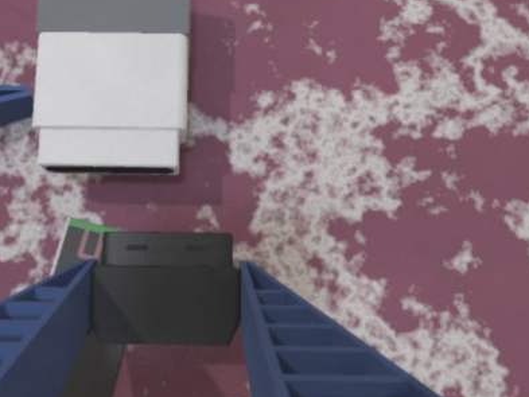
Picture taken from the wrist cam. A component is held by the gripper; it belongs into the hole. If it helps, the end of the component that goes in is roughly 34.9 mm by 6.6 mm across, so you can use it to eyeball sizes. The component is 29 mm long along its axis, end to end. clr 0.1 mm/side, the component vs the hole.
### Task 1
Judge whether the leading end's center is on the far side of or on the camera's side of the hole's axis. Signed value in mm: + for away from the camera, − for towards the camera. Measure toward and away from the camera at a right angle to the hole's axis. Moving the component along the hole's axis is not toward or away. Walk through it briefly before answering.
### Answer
Leading end at (167, 233), hole at (110, 169)
Gap along the axis ≈ 17.6 mm
Pushed straight in, it lands at (169, 170)
Its miss has a component of 2.4 px towards the camera
Scale that way ≈ 0.97 px/mm
Offset = 2.4 / 0.97 = 2.5 mm
Answer: -2.5
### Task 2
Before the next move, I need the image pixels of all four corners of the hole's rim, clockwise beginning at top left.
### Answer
(43, 165), (172, 167), (173, 174), (50, 172)
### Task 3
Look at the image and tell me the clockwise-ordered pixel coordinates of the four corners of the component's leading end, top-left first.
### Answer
(101, 230), (233, 232), (231, 236), (105, 234)
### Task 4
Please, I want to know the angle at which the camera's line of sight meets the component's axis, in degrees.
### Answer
81°
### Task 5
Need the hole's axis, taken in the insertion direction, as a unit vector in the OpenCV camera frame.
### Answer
[0.01, -0.99, 0.17]
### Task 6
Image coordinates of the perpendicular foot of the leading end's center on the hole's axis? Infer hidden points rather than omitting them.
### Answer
(107, 233)
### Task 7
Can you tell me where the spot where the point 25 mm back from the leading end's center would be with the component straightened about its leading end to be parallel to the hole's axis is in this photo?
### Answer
(165, 328)
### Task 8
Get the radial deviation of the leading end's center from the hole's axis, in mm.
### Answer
16.4 mm
